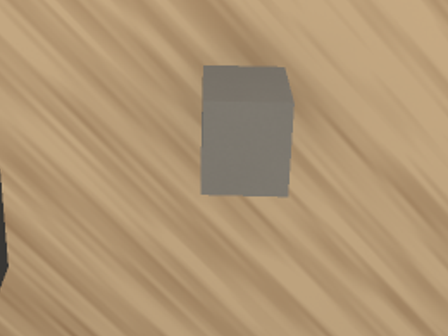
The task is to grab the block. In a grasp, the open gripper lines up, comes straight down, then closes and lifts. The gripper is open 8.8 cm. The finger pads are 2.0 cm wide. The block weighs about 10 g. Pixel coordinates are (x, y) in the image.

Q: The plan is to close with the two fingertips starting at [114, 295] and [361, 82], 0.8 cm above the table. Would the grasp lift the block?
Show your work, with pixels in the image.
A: Way in: clear.
The fingers overlap it by 1.5 cm from their tips.
They meet a corner or a slope.
That's too steep for friction to hold.
Answer: No.
